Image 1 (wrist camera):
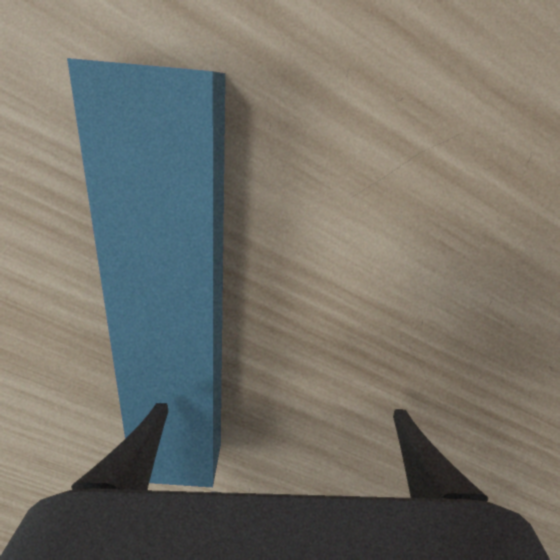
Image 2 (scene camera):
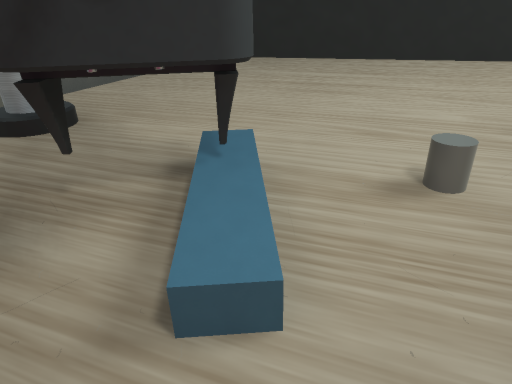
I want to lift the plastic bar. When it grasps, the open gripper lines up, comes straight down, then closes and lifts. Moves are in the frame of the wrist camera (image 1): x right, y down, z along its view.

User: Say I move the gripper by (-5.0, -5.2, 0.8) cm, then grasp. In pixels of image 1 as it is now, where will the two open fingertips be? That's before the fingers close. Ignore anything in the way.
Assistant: (55, 279) and (269, 284)

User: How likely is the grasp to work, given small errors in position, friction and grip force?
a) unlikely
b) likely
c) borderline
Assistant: b
